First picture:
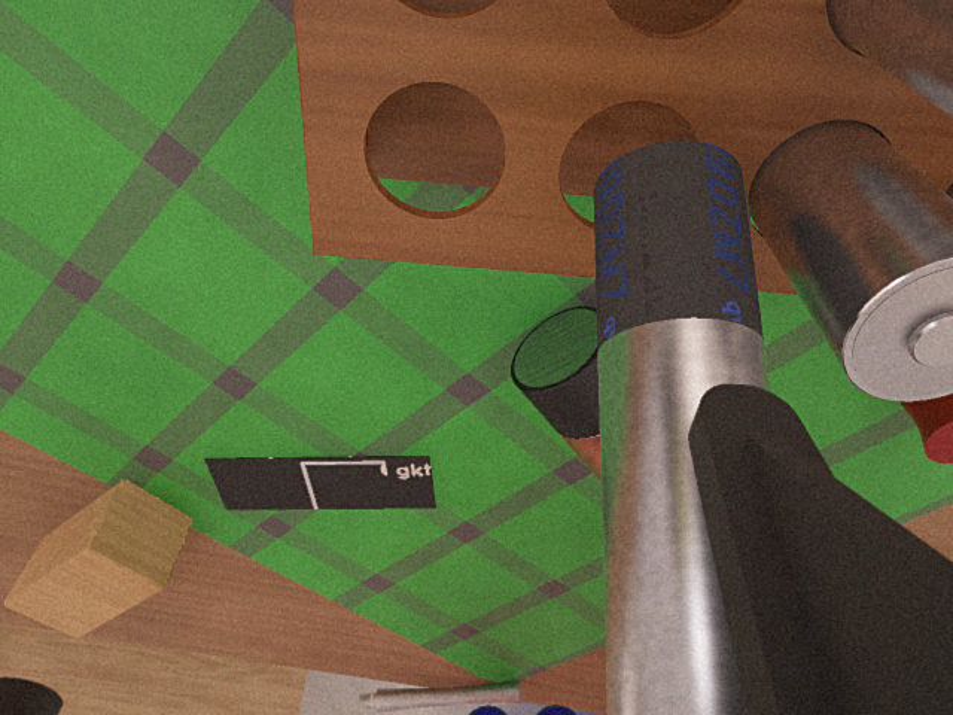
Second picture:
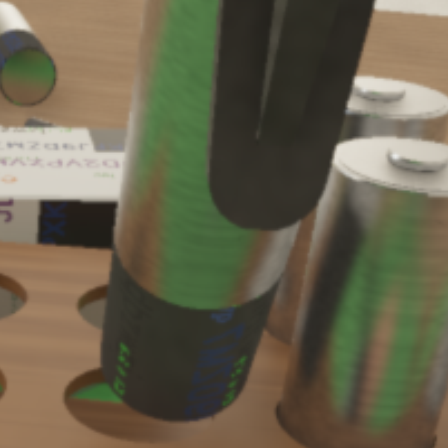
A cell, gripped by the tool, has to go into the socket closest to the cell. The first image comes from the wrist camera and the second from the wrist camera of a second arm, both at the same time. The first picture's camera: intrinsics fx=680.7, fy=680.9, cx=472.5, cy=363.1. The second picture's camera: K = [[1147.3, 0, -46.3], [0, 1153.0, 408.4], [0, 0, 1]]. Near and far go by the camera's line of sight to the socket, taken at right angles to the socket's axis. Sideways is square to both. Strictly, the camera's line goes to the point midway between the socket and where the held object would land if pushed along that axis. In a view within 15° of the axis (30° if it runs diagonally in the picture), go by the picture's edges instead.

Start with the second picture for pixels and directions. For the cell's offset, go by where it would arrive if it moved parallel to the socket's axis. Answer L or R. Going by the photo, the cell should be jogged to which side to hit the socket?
L
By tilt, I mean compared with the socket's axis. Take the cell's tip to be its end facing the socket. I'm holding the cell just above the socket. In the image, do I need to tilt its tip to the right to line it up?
Yes
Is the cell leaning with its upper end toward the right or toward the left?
Its upper end is leaning toward the right.
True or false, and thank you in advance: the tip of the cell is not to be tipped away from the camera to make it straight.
True
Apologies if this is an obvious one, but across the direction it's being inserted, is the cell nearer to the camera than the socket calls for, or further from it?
further
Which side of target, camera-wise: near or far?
Far.
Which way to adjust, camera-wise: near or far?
Near.
